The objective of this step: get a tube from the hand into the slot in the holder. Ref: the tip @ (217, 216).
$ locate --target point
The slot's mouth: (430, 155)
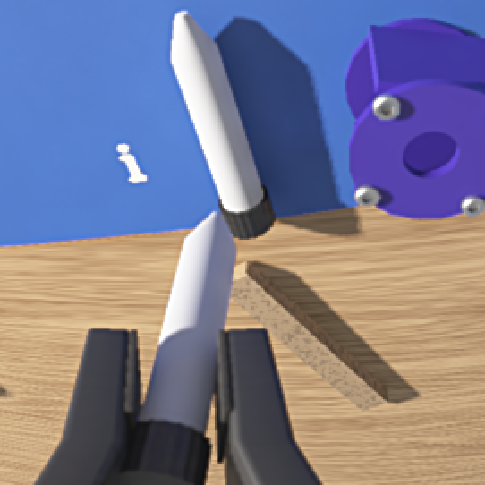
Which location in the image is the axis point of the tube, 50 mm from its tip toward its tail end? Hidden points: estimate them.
(171, 433)
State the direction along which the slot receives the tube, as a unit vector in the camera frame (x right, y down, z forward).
[0.20, -0.51, 0.84]
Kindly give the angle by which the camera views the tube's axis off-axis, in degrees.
43°
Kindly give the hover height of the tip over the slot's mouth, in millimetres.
4 mm
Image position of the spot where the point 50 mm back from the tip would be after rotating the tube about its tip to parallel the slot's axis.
(165, 432)
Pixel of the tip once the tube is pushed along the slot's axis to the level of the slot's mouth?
(219, 204)
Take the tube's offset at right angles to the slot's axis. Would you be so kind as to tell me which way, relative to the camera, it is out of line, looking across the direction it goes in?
Away from the camera
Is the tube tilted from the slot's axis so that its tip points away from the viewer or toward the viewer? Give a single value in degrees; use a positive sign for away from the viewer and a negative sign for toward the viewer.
0
